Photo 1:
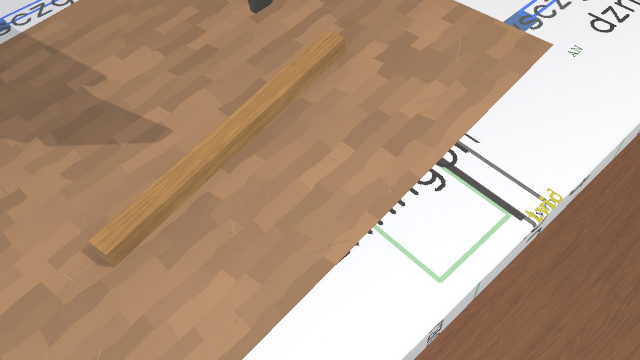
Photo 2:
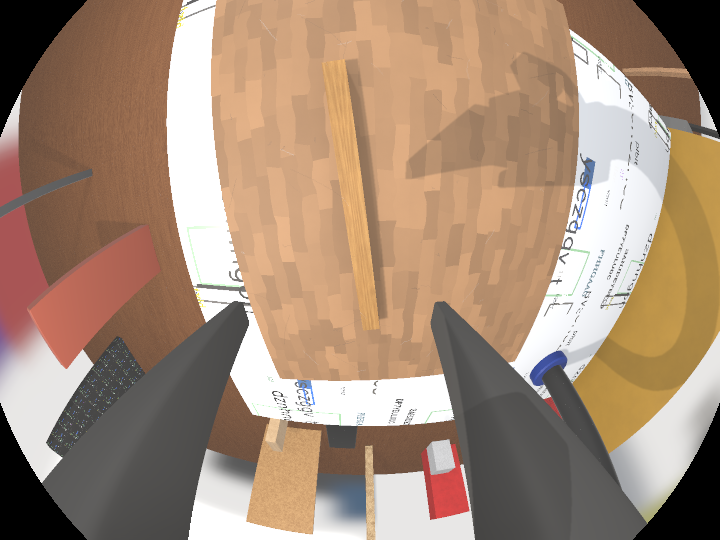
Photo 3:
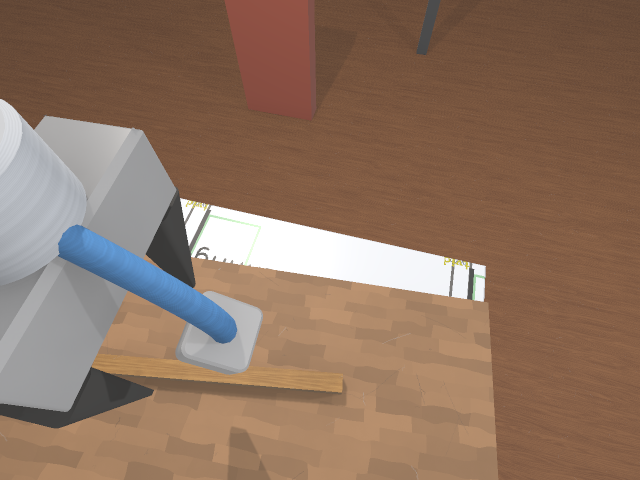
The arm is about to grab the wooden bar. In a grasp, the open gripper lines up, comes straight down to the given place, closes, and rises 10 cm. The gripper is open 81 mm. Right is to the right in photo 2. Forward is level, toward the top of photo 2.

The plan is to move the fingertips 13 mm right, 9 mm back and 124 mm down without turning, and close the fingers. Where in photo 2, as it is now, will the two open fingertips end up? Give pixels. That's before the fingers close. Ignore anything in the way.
[317, 233] and [408, 232]

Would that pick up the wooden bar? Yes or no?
No

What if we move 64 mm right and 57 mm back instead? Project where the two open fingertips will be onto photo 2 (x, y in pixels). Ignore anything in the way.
[384, 390] and [506, 375]

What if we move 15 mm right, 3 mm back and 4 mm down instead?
[280, 314] and [459, 312]
